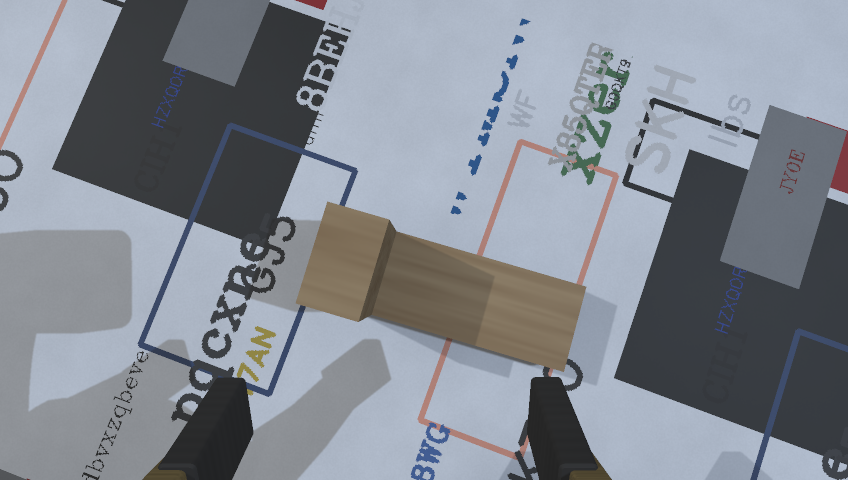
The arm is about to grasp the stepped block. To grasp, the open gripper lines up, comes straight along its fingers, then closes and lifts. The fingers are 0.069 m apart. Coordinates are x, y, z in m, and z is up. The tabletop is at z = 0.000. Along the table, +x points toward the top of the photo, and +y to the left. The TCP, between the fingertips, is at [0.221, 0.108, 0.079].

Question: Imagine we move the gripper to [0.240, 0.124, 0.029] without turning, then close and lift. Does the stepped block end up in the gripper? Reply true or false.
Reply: true

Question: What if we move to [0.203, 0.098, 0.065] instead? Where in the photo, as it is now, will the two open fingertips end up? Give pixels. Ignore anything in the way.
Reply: [303, 462] and [556, 462]

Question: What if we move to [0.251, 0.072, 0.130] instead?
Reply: [371, 286] and [831, 284]

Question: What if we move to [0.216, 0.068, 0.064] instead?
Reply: [414, 412] and [664, 412]

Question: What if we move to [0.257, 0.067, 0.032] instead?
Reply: [418, 267] and [617, 266]

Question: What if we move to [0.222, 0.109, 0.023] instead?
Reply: [303, 364] and [495, 363]

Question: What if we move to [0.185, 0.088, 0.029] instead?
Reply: [357, 478] and [559, 478]
